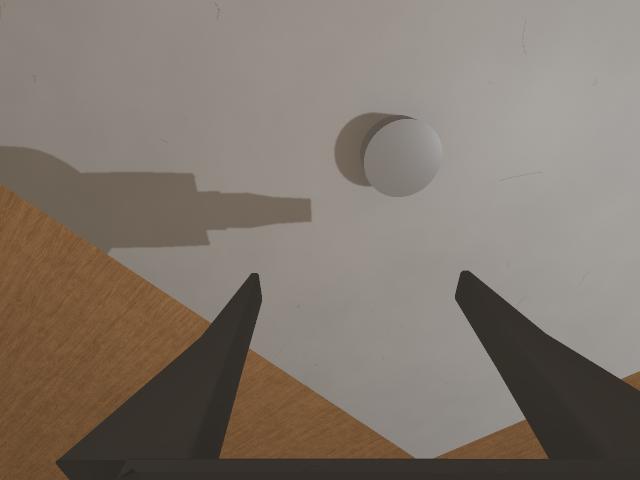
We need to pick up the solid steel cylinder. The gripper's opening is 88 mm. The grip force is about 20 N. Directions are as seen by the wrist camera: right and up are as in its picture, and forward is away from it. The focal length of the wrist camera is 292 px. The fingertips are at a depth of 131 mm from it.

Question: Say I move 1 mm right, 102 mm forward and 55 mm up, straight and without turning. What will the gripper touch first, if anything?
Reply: The table
